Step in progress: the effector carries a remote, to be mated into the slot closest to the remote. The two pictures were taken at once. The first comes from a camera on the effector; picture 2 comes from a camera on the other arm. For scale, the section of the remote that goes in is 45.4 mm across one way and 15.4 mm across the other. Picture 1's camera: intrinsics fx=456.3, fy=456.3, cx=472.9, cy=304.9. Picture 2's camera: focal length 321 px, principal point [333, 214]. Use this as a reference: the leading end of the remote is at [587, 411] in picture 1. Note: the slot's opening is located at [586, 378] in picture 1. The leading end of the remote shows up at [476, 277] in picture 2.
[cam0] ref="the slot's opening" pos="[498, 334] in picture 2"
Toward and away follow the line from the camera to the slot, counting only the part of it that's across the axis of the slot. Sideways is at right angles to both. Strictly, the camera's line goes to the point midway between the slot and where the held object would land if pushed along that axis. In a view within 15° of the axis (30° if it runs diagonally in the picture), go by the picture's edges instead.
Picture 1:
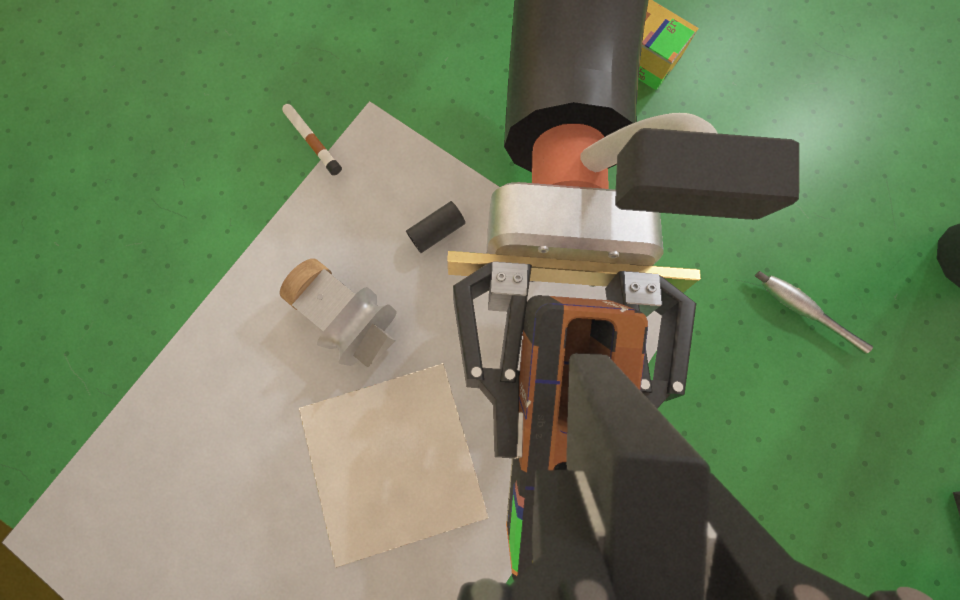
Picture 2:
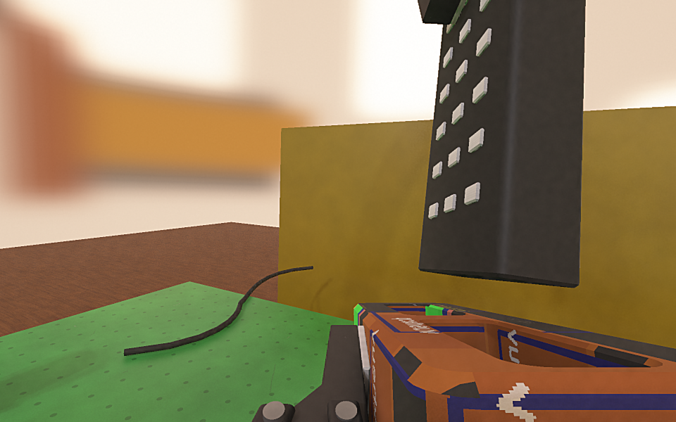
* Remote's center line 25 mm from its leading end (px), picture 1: [596, 433]
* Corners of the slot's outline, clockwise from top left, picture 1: [568, 317], [616, 321], [603, 437], [556, 434]
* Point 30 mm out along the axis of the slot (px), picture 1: [607, 402]
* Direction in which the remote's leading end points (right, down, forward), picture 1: [0.14, -0.06, 0.99]
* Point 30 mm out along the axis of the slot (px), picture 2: [484, 191]
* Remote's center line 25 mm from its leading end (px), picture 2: [483, 177]
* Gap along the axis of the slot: 11 mm
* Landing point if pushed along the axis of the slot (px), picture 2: [481, 327]
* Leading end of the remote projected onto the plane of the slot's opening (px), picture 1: [581, 402]
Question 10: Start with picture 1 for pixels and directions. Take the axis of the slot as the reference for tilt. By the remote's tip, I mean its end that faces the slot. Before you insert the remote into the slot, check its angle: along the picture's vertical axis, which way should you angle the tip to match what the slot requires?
Up
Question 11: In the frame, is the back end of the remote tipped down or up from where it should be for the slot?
up
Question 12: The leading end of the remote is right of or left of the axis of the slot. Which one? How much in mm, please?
2 mm left
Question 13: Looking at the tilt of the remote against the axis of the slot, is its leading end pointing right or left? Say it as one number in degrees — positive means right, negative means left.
7.9
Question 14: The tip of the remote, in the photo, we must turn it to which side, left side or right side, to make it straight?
left
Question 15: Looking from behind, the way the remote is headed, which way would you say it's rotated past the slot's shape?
Counterclockwise.
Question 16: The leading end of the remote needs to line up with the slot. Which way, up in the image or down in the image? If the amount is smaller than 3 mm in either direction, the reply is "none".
Up
